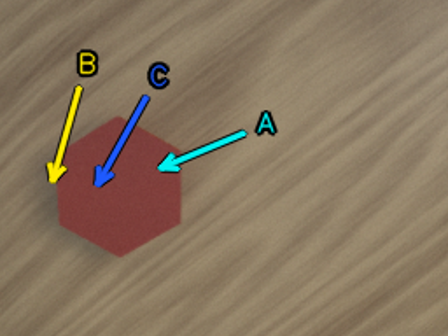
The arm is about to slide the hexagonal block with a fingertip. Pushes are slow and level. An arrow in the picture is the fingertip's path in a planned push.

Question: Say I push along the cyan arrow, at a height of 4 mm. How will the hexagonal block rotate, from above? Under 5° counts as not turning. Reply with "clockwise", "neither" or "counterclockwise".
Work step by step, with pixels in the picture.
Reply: The push goes from (243, 133) to (161, 167).
In the picture, it goes mostly left.
The center of mass is at (119, 186).
The push's line passes through the center of mass.
Pushing left, through the center of mass, slides it with almost no turn.
Answer: neither
